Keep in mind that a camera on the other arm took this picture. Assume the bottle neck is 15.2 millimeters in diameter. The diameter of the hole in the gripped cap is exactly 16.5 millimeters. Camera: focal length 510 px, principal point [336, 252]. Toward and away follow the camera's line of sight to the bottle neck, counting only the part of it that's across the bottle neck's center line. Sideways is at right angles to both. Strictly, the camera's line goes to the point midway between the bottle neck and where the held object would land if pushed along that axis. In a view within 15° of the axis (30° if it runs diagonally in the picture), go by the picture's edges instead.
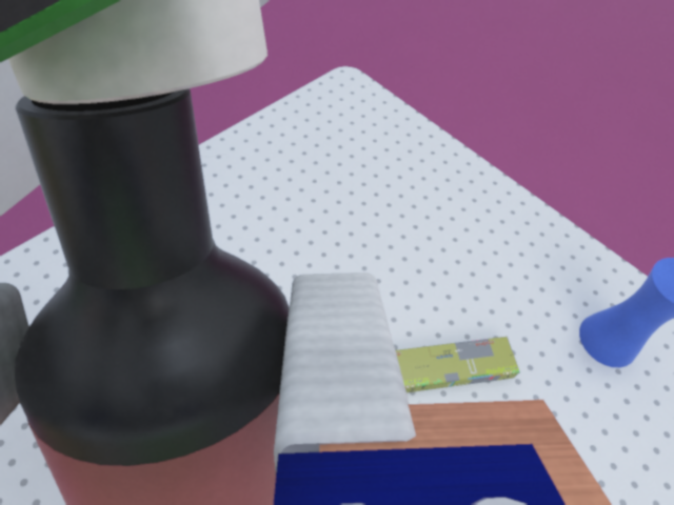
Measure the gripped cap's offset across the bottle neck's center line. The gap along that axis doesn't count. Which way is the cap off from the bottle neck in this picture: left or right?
right
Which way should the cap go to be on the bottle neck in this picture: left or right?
left
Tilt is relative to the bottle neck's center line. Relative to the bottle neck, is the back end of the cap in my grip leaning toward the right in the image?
No
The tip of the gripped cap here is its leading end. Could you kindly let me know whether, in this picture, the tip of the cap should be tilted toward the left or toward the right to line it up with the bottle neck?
The tip should be tilted toward the left.
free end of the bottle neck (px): [106, 92]
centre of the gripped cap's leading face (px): [151, 71]
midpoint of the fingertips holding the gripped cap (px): [136, 4]
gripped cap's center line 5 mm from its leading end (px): [135, 11]
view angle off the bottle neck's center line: 77.8°
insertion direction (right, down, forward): [0.01, 0.86, 0.51]
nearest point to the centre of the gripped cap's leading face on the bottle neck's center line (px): [101, 72]
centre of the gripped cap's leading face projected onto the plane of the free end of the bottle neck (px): [155, 92]
